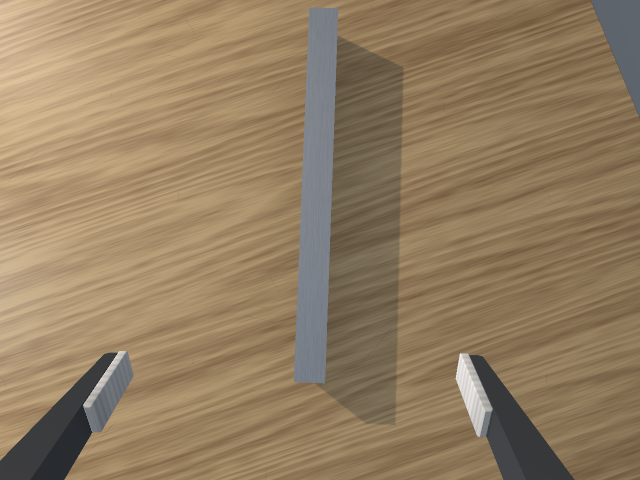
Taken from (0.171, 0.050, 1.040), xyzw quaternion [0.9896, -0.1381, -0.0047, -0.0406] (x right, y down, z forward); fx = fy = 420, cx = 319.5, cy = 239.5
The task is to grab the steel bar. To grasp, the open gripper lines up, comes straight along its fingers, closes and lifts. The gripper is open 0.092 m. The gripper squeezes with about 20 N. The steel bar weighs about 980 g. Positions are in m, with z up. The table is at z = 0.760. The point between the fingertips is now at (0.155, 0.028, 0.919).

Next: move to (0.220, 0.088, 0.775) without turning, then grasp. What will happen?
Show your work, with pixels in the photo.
Open fingertips: (312, 193) and (457, 193)
Their height above the table: 0.015 m
Way in: a finger hits the steel bar at (310, 210).
Answer: A finger hits the steel bar on the way in.

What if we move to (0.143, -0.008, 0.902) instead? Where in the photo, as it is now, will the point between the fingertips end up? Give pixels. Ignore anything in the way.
(292, 474)

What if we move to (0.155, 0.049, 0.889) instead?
(284, 286)
